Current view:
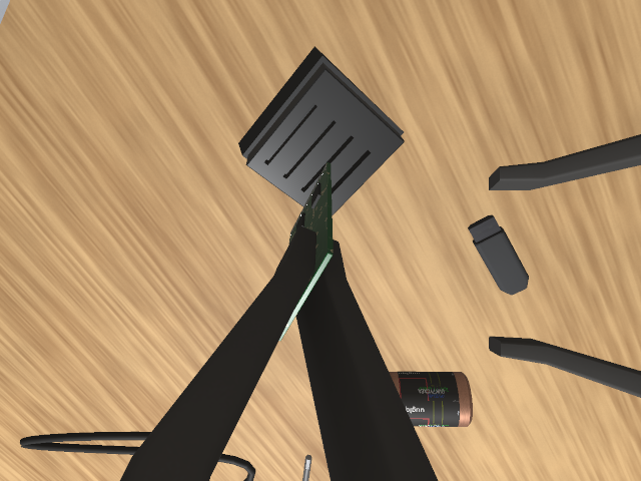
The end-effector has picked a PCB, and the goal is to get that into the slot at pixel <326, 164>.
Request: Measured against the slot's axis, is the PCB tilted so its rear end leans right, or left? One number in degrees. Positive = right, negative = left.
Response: -5
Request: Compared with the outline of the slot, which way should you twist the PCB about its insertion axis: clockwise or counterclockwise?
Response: Twist it clockwise.
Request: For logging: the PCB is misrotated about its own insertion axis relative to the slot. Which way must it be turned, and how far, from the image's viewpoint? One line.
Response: clockwise 15 degrees
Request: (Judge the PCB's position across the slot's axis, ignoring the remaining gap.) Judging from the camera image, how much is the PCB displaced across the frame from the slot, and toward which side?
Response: 9.7 mm toward the left
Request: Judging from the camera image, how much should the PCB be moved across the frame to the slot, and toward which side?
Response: 9.7 mm toward the right
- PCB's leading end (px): (309, 199)
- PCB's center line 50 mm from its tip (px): (304, 272)
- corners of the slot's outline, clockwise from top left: (350, 134), (354, 138), (304, 192), (300, 189)
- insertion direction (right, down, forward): [-0.07, -0.53, 0.84]
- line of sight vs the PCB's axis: 27°
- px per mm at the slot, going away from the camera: 2.0
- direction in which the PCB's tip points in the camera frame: [0.01, -0.53, 0.85]
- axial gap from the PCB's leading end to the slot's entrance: 34.4 mm
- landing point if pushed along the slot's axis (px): (306, 166)
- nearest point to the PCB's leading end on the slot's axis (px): (333, 196)
